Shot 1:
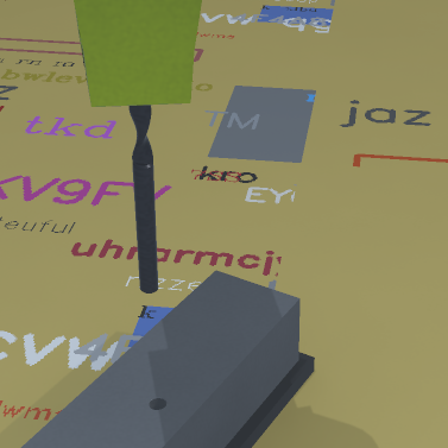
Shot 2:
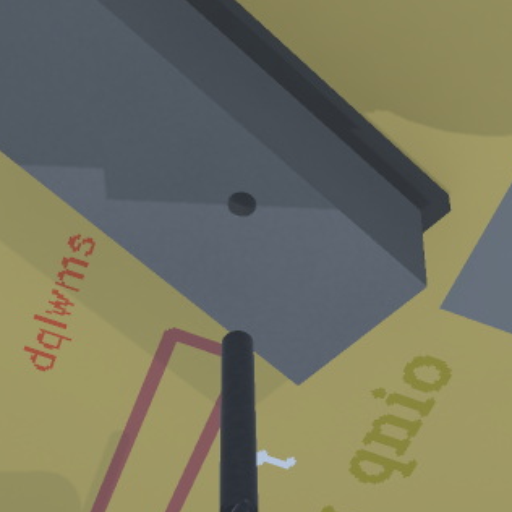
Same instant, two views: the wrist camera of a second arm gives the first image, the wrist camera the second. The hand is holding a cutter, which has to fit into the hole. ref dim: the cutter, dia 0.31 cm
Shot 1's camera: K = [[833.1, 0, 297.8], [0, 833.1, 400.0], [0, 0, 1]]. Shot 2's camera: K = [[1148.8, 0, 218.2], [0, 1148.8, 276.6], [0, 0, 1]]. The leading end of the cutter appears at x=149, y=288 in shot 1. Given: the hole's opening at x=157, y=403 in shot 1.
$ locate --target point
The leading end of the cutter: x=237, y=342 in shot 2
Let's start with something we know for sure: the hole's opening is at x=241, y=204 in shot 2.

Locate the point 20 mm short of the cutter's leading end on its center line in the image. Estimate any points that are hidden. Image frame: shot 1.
x=144, y=187
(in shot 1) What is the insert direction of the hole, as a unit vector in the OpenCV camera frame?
[-0.02, 0.73, 0.68]
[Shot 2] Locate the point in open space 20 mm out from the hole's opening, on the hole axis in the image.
x=225, y=301
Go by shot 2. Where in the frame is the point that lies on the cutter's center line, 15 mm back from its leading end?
x=238, y=439
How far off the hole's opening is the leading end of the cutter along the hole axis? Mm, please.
28.3 mm
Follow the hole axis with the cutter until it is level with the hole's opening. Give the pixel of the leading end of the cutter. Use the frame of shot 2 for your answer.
x=258, y=197
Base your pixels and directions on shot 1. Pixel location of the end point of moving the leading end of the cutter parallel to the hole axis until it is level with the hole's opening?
x=164, y=409
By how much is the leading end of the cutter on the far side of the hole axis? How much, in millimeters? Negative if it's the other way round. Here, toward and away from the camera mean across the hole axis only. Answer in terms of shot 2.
-1.3
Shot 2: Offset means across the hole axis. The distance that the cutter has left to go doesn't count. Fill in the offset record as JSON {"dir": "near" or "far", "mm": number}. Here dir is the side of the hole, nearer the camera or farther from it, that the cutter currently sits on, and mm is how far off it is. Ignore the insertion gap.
{"dir": "near", "mm": 1.3}
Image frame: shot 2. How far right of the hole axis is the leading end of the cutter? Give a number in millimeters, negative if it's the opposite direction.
+1.8
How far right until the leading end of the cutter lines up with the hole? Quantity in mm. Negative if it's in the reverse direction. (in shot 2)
-1.8
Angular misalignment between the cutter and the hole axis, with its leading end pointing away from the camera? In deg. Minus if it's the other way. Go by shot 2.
+4
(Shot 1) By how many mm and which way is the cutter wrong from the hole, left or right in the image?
1.1 mm right
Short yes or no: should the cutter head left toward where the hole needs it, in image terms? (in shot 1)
Yes
